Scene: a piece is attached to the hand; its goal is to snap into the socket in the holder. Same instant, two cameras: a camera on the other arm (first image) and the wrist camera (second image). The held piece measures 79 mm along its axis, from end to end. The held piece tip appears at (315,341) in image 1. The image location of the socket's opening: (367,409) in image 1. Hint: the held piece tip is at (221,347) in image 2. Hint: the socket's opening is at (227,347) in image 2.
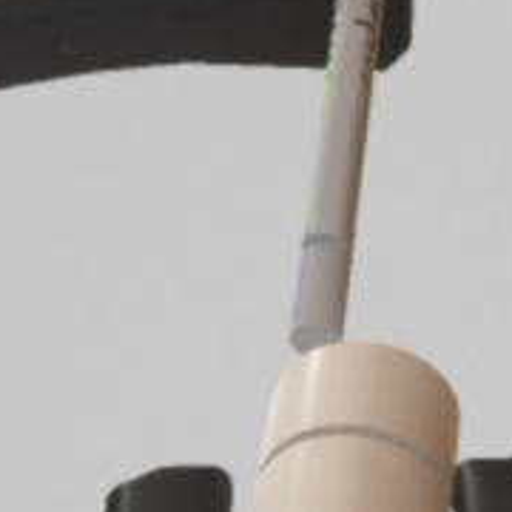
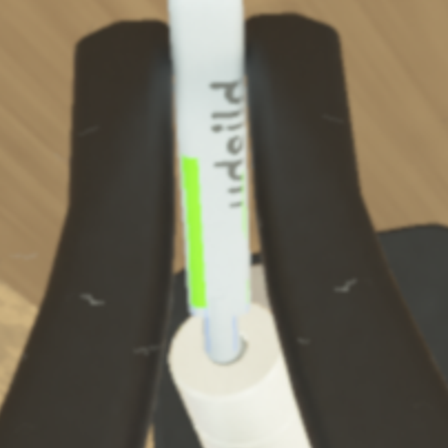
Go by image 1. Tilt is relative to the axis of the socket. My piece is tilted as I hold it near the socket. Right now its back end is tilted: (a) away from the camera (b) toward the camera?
b

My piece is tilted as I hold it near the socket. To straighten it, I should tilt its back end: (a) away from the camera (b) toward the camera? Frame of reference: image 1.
a

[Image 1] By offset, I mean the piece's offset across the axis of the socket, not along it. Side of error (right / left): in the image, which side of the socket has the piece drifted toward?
Left

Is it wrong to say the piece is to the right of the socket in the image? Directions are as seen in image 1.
Yes

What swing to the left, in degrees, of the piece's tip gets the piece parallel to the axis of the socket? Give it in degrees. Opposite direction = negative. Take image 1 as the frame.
+2

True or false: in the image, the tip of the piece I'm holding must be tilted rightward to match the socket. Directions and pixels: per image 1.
False
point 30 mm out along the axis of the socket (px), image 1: (408,141)
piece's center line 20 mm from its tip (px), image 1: (344,123)
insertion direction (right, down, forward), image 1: [-0.10, 0.68, -0.73]
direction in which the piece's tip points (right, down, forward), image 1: [-0.09, 0.81, -0.59]
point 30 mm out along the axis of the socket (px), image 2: (150,147)
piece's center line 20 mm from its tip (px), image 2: (215,210)
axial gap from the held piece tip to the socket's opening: 5.6 mm
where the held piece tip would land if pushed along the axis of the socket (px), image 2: (234,380)
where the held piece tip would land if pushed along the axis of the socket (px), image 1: (304,398)
